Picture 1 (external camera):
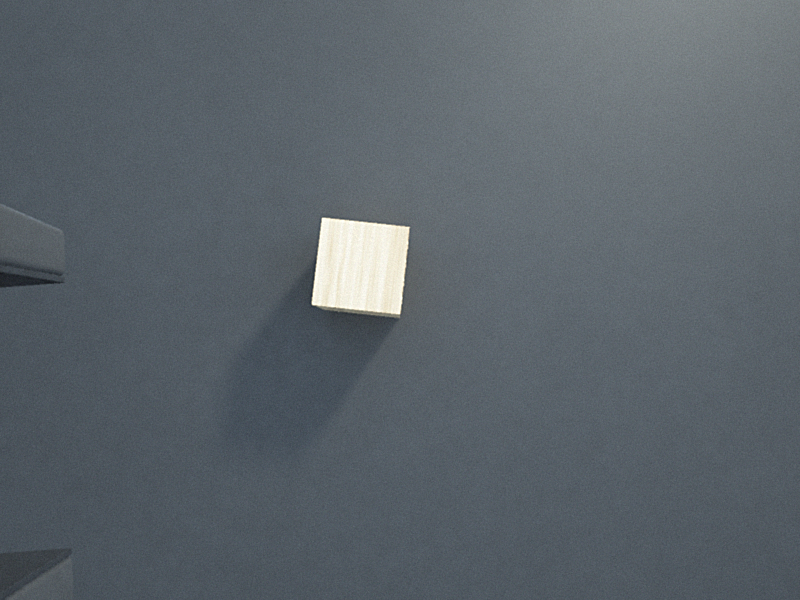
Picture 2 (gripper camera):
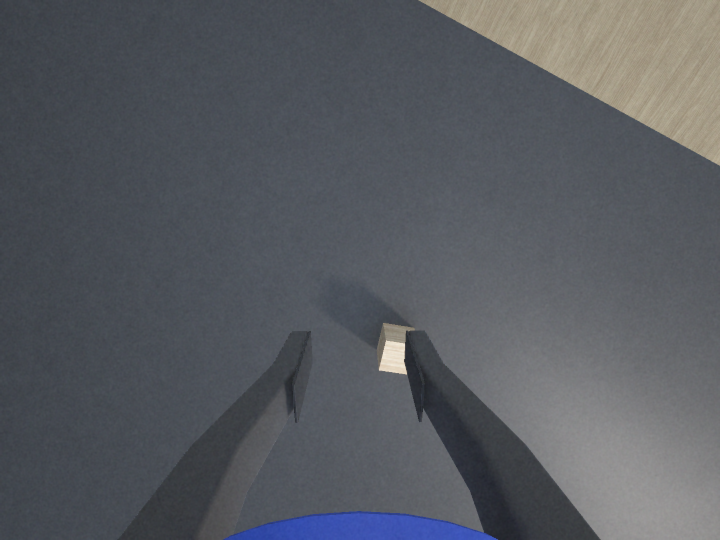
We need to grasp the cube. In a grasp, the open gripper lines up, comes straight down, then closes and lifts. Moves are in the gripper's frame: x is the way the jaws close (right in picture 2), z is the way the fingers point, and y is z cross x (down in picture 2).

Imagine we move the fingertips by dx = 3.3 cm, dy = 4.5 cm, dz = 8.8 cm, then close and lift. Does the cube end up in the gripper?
Yes.
